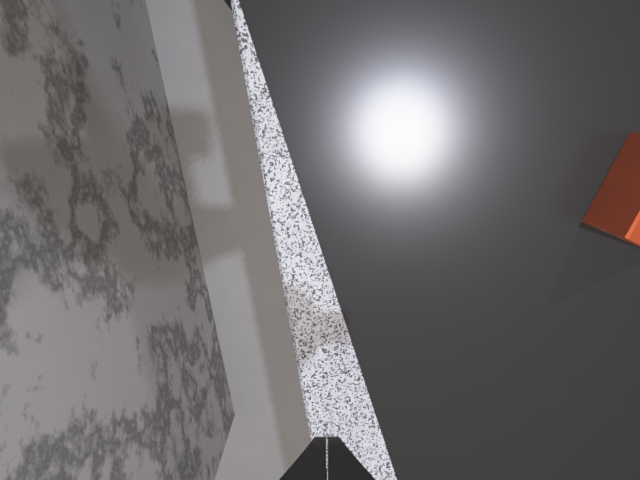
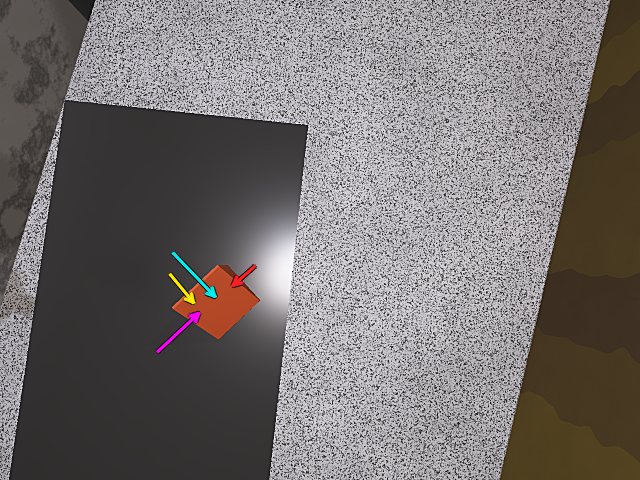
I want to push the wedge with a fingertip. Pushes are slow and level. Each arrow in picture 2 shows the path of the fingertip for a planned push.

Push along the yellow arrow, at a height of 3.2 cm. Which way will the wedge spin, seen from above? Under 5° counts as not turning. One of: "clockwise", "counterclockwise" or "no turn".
counterclockwise
